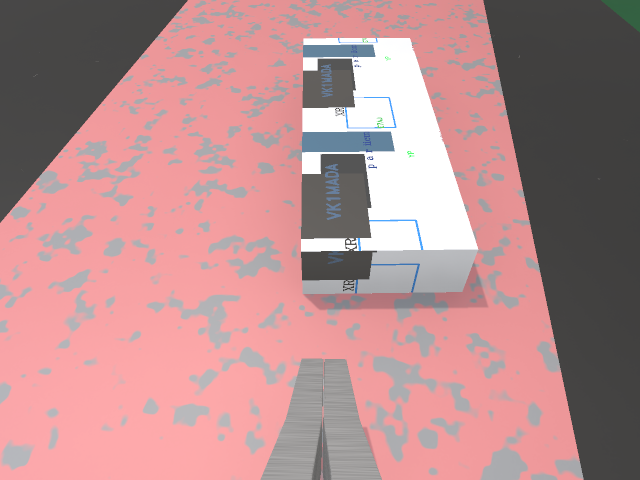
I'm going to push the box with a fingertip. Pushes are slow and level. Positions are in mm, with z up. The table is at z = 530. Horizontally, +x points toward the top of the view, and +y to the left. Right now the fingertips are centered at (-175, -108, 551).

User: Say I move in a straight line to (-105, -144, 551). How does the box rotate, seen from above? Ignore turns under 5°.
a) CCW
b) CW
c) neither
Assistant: a
